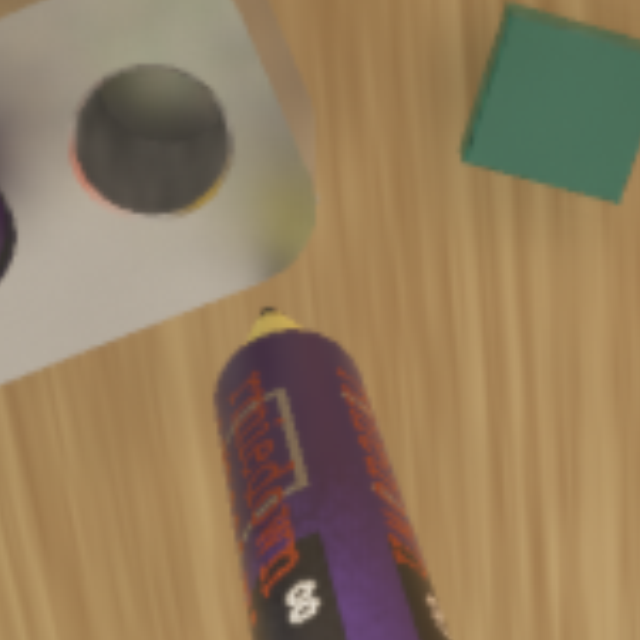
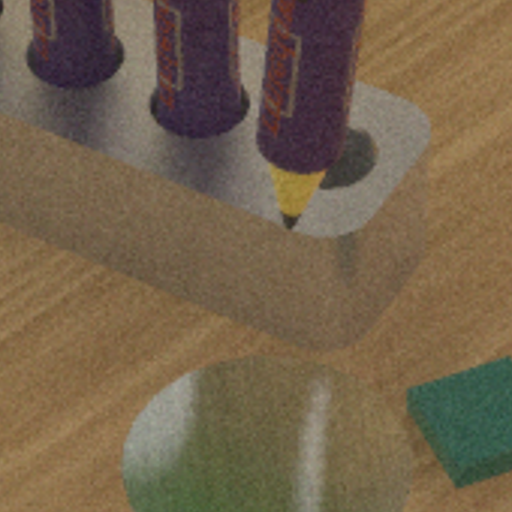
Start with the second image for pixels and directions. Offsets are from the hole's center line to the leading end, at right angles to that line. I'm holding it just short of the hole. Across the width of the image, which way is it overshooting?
To the left.

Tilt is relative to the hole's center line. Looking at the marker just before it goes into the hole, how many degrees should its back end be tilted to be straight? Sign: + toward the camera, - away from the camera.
-4°

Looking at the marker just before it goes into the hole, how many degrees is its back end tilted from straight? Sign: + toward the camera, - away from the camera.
+4°

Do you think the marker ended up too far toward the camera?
Yes

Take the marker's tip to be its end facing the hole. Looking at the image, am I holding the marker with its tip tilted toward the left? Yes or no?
Yes

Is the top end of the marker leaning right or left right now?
Right

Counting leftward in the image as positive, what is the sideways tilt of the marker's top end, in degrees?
-5°
